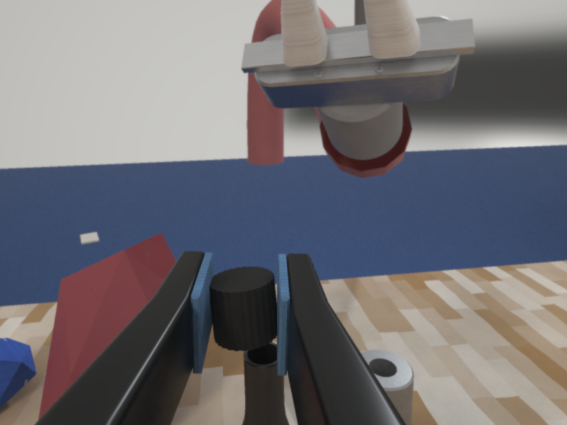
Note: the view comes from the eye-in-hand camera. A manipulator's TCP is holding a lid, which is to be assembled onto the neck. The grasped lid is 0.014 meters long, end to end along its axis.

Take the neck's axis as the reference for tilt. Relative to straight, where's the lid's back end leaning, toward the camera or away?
It's leaning away from the camera.
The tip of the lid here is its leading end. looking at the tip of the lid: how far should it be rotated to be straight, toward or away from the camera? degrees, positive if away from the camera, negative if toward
+5°
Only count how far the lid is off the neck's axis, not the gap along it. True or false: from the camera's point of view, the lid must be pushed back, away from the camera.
True
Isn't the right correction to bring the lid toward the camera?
No
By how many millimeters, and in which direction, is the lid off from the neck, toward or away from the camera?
1.9 mm toward the camera
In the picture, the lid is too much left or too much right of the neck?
Too much left
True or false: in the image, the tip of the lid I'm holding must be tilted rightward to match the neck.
False
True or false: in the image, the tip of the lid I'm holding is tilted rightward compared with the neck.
True
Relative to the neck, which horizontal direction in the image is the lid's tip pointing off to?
Right
